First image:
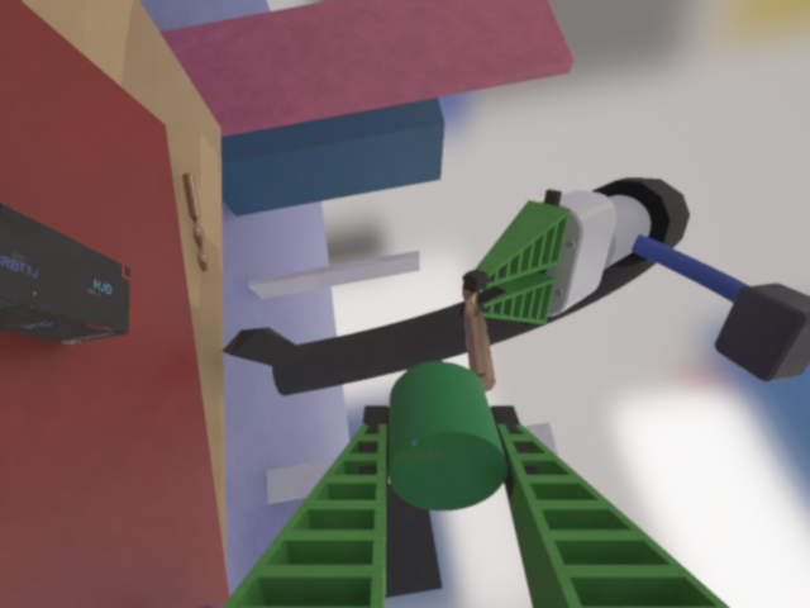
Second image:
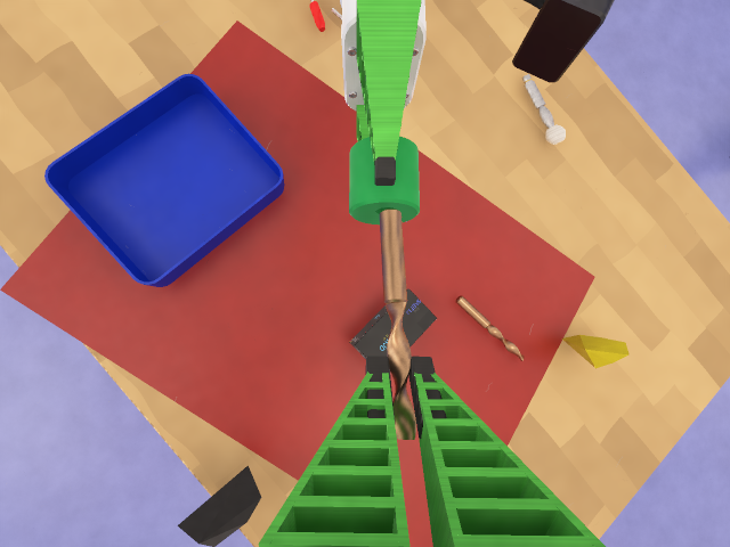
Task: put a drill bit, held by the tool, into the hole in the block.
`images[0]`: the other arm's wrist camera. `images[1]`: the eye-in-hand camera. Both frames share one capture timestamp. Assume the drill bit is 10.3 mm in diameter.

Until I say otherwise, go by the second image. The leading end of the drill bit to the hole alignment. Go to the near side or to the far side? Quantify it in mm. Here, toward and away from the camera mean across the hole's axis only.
14.5 mm to the far side

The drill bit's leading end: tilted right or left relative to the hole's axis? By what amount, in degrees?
3° left

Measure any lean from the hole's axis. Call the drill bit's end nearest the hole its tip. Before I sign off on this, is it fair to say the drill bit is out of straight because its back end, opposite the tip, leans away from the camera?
No

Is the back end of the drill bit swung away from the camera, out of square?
No

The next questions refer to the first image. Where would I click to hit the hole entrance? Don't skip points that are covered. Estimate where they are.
(448,395)

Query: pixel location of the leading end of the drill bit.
(483,384)

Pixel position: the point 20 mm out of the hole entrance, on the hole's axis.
(443,363)

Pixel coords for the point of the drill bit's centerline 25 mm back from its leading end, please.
(478,346)

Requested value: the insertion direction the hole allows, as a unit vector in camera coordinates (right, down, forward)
[0.00, 0.48, -0.88]

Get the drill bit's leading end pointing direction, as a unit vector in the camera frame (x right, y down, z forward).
[-0.10, 0.51, -0.86]

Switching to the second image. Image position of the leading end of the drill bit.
(390,212)

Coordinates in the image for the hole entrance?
(386,211)

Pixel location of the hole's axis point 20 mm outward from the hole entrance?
(387,249)

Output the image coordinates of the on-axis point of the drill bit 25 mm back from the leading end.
(393,262)

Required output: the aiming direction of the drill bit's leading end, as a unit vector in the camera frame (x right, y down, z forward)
[-0.03, -0.95, 0.30]

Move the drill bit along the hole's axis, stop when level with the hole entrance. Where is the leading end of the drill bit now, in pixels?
(389,200)

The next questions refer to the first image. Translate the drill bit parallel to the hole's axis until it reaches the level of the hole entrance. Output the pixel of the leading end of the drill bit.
(486,394)
